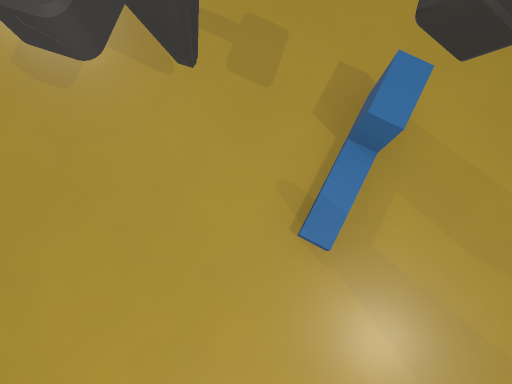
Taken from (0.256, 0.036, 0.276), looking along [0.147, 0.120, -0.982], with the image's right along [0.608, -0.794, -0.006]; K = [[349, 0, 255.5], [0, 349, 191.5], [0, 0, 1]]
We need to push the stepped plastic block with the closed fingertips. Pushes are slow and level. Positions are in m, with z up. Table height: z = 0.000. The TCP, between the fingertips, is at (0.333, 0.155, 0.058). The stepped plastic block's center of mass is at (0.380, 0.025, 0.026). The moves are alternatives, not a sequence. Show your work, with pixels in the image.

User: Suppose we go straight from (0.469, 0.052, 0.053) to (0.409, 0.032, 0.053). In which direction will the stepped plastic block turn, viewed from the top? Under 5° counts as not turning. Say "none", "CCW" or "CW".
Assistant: Center of mass: (369, 135)
Path: (419, 6) to (397, 83)
Looking along the push, its line passes 0.003 m left of the center of mass.
That leaves almost no lever to turn it.
Answer: none

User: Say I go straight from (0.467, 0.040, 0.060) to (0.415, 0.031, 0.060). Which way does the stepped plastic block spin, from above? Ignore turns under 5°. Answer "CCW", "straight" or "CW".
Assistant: Center of mass: (369, 135)
Path: (437, 11) to (407, 71)
Looking along the push, its line passes 0.001 m right of the center of mass.
That leaves almost no lever to turn it.
Answer: straight

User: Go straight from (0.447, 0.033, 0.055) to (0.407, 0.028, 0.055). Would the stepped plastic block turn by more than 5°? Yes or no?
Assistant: Center of mass: (369, 135)
Path: (425, 42) to (401, 87)
The line of the push goes through the center of mass.
That leaves almost no lever to turn it.
Answer: No

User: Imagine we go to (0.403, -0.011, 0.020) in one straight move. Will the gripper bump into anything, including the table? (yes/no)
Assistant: Path of the gripper's tip: (187, 60) to (423, 142)
Height above the table: 0.058 m to 0.020 m
After 0.118 m, a finger hits the stepped plastic block at (378, 104).
Answer: yes

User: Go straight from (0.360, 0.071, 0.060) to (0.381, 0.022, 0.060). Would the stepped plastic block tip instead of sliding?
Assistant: Center of mass: (369, 135)
Path: (312, 99) to (390, 117)
The push is 0.060 m up, and the edge of the base is 0.014 m past the center of mass.
Tipping takes table friction over about 0.2, and most tables have more.
Answer: Yes.

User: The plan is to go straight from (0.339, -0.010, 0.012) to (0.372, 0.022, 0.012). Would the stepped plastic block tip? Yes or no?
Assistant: Center of mass: (369, 135)
Path: (372, 208) to (361, 151)
The push is 0.012 m up, and the edge of the base is 0.015 m past the center of mass.
Tipping takes table friction over about 1.2, and most tables have less.
Answer: No

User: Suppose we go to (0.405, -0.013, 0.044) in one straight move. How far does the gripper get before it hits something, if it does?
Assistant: Path of the gripper's tip: (187, 60) to (442, 129)
Height above the table: 0.058 m to 0.044 m
After 0.119 m, a finger hits the stepped plastic block at (371, 106).
Answer: About 0.119 m

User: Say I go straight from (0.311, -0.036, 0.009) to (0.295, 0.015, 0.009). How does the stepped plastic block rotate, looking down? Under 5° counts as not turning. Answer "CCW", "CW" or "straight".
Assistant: Center of mass: (369, 135)
Path: (378, 258) to (310, 234)
Looking along the push, its line passes 0.084 m left of the center of mass.
Pushing on the left turns it clockwise.
Answer: CW
